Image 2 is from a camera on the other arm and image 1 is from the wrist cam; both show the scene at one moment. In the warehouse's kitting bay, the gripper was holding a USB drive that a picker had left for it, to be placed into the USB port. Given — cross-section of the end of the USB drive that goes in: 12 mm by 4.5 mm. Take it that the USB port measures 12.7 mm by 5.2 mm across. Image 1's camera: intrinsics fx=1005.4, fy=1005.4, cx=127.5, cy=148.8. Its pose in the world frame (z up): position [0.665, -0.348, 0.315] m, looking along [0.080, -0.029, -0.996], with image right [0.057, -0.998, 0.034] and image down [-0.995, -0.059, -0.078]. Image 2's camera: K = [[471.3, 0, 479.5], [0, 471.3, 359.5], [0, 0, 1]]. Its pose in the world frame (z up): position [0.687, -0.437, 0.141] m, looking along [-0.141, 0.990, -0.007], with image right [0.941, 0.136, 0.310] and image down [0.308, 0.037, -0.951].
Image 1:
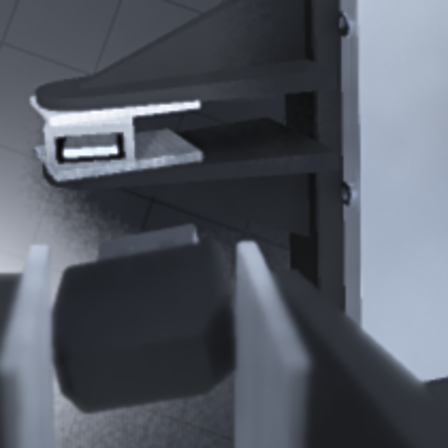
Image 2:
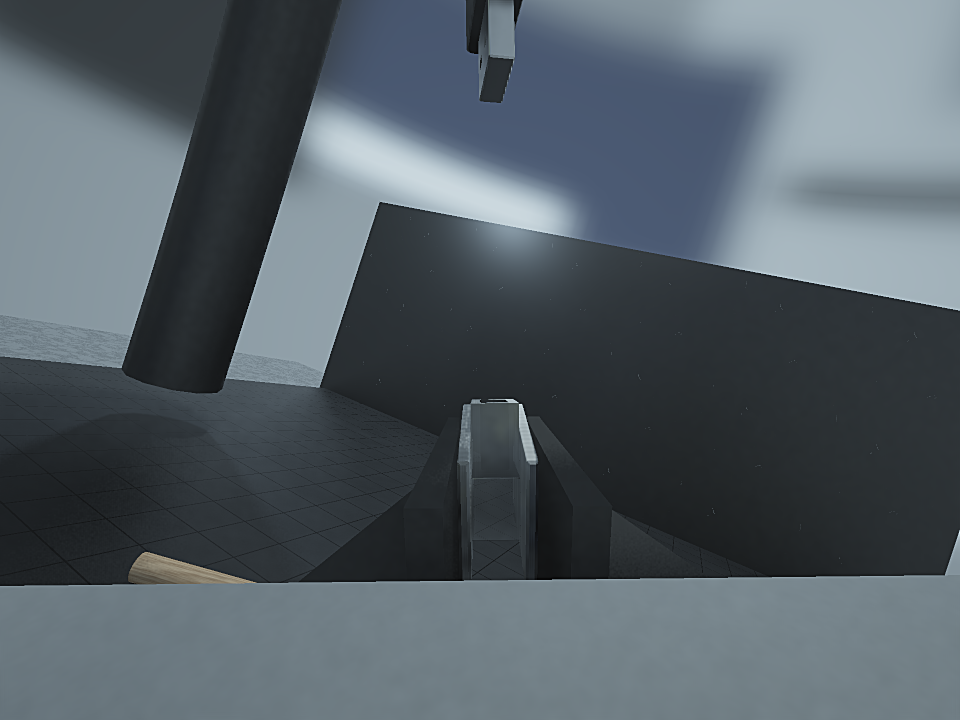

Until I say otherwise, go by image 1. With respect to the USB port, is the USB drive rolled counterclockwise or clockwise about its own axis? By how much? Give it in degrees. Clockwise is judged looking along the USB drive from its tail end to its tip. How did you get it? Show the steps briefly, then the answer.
Across its tip, its midline runs from (103, 257) to (197, 239)
Matched to the USB port, that would run from (102, 250) to (198, 246)
So it's rolled about 8° counterclockwise
Answer: Counterclockwise, 8 degrees

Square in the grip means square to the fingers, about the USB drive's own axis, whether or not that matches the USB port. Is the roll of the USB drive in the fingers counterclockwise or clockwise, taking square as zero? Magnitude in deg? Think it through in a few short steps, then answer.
Across its tip, its midline runs from (103, 257) to (197, 239)
Square in the fingers, that would run from (102, 248) to (198, 248)
So it's rolled about 12° counterclockwise
Answer: Counterclockwise, 12 degrees

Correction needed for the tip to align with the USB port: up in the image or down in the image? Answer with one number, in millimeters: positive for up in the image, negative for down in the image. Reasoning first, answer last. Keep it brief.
Tip at (150, 248), USB port at (90, 148)
Gap along the axis ≈ 57.4 mm
Pushed straight in, it lands at (139, 139)
Its miss has a component of 8.6 px up in the image
Scale that way ≈ 5.35 px/mm
Offset = 8.6 / 5.35 = 1.6 mm
Answer: -1.6

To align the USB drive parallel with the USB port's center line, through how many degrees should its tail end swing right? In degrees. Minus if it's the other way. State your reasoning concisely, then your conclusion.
Tip at (150, 248)
30 mm back along its center line: (142, 357)
If it were straight, that would be at (161, 355)
The difference has a component of 19.1 px left
At about 10.32 px/mm, that's 19.1 / 10.32 = 1.9 mm
Its tail end leans asin(1.9 / 30) = 4° that way, so its tip points right
Answer: 4
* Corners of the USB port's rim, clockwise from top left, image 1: (54, 136), (123, 131), (125, 159), (56, 164)
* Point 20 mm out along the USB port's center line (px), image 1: (87, 178)
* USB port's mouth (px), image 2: (493, 400)
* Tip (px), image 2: (496, 81)
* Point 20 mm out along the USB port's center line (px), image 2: (492, 298)
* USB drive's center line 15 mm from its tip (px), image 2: (494, 4)
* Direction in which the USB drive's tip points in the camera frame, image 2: [0.02, 0.99, -0.10]
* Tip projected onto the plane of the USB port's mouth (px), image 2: (500, 403)

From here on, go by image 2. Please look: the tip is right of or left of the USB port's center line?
Right
